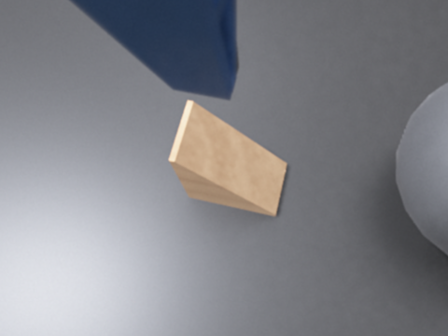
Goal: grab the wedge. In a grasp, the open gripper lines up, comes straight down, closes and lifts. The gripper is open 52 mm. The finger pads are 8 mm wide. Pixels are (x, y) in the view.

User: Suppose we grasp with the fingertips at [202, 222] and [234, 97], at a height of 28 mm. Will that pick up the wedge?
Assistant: Yes
